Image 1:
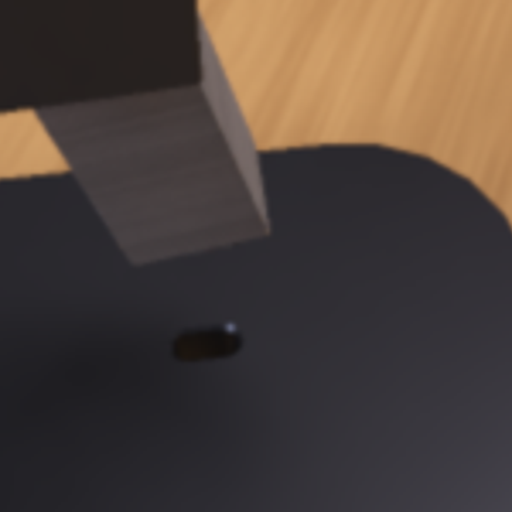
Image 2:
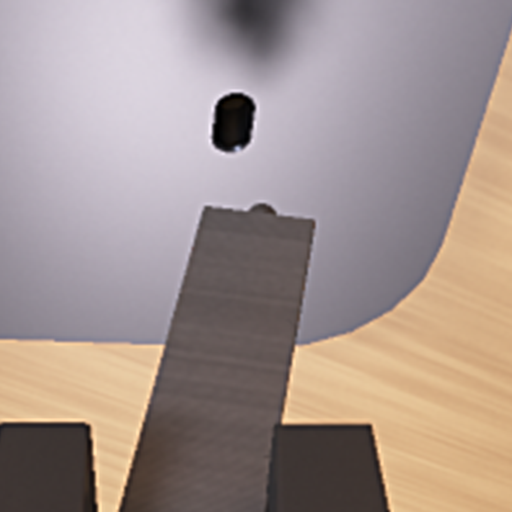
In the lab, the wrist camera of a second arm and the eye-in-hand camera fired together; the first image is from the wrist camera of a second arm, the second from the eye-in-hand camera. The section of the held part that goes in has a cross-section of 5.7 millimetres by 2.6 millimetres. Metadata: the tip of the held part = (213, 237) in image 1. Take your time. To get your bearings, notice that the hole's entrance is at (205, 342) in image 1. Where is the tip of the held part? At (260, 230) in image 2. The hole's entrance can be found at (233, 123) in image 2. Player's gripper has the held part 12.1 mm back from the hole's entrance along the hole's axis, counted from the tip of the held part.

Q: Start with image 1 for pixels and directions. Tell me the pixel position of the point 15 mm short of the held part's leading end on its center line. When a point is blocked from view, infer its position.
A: (166, 149)

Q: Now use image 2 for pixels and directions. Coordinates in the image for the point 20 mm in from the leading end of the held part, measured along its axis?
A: (229, 368)

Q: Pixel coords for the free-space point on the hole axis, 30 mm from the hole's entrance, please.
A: (236, 376)

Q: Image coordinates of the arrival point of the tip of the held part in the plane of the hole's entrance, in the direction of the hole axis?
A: (257, 137)

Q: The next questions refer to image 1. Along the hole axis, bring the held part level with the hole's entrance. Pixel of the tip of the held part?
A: (220, 319)

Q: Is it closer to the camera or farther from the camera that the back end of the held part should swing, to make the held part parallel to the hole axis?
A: farther

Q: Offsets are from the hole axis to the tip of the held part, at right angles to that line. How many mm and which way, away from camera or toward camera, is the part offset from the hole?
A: 2.4 mm away from the camera.

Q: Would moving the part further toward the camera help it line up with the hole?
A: Yes

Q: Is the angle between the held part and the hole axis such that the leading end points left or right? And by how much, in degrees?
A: 12° right

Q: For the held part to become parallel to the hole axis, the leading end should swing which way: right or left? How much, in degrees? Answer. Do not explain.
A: 12° left

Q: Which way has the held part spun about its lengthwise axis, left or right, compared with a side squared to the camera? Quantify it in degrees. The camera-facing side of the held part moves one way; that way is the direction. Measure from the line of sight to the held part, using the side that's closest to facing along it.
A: 17° left
